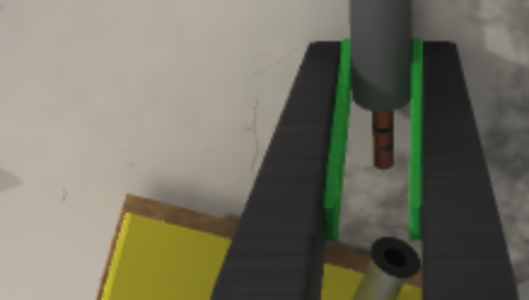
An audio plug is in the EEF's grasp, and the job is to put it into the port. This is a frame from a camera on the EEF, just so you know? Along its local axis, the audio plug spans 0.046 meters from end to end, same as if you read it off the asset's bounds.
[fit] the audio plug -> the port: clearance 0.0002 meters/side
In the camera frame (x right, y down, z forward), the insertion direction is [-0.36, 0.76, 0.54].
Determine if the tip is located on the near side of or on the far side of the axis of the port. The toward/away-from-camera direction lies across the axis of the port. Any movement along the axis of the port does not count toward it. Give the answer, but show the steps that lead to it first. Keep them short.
Tip at (383, 165), port at (395, 257)
Gap along the axis ≈ 7.3 mm
Pushed straight in, it lands at (369, 196)
Its miss has a component of 42.4 px to the far side
Scale that way ≈ 4.08 px/mm
Offset = 42.4 / 4.08 = 10.4 mm
Final answer: Far side
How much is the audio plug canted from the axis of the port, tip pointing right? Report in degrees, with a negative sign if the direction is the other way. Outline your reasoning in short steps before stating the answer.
Tip at (383, 165)
30 mm back along its center line: (380, 7)
If it were straight, that would be at (450, 27)
The difference has a component of 71.8 px left
At about 6.52 px/mm, that's 71.8 / 6.52 = 11.0 mm
Its tail end leans asin(11.0 / 30) = 22° that way, so its tip points right
Final answer: 22
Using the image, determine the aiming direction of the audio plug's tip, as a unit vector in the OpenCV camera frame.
[0.00, 0.86, 0.50]
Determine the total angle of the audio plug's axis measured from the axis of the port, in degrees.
22°
